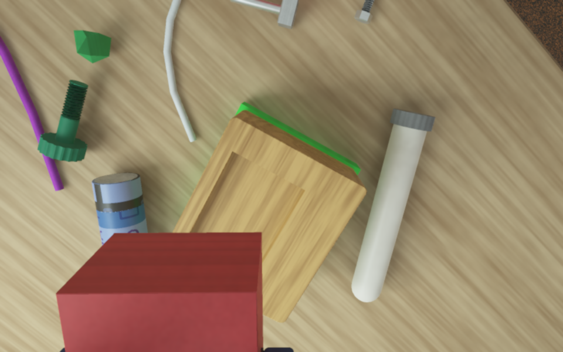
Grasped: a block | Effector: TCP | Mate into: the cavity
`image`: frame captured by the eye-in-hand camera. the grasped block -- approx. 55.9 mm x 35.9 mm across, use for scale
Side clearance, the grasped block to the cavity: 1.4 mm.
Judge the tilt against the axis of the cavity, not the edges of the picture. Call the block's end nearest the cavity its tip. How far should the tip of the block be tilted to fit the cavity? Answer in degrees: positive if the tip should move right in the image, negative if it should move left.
+2°
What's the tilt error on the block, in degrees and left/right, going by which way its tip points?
2° left
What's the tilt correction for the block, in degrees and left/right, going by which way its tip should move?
2° right
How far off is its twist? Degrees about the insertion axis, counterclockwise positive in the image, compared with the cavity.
+29
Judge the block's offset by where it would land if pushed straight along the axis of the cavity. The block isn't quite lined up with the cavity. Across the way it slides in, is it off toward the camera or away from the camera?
toward
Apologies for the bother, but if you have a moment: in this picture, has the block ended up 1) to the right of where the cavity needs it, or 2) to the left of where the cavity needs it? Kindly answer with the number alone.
2
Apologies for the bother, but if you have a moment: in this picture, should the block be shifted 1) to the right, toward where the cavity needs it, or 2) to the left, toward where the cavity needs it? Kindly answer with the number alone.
1
